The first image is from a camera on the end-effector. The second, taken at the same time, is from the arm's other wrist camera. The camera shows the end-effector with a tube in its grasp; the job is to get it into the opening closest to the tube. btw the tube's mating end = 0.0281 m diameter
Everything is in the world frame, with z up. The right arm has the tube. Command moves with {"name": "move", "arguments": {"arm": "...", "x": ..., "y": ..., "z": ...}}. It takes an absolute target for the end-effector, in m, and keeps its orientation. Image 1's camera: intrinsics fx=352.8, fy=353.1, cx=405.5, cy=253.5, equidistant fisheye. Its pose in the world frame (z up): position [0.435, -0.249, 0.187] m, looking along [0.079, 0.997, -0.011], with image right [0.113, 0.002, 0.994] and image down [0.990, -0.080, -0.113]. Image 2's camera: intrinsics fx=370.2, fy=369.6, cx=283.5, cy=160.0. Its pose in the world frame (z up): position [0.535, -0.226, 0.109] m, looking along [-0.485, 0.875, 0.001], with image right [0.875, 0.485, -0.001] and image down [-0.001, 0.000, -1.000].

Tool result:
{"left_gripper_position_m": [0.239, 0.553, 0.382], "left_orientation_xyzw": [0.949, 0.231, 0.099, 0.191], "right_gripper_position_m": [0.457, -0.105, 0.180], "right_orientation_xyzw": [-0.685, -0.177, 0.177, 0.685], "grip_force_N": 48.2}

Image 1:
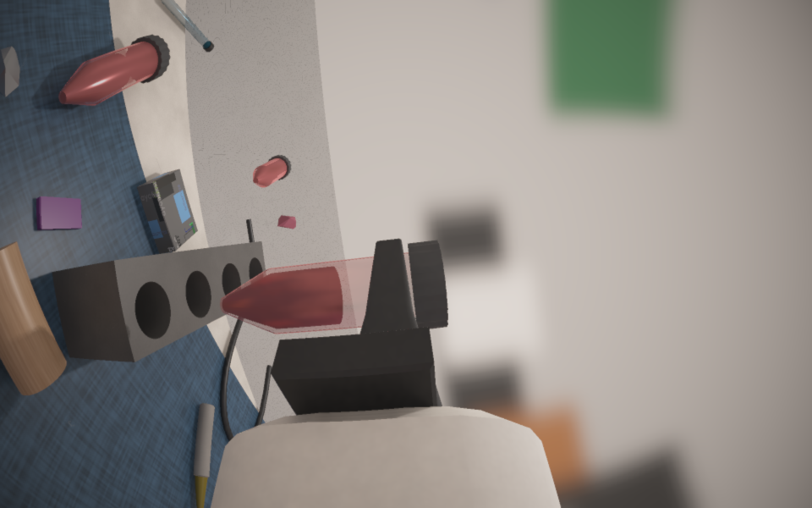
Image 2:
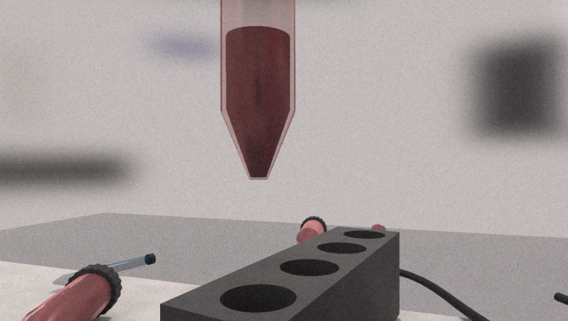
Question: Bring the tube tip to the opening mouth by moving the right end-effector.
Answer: {"name": "move", "arguments": {"arm": "right", "x": 0.457, "y": -0.105, "z": 0.136}}

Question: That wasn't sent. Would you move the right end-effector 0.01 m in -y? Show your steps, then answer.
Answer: Now at [0.457, -0.105, 0.180]
Move by [0.000, -0.010, 0.000]
x: 0.457 + 0.000 = 0.457
y: -0.105 - 0.010 = -0.115
z: 0.180 + 0.000 = 0.180
Answer: {"name": "move", "arguments": {"arm": "right", "x": 0.457, "y": -0.115, "z": 0.180}}
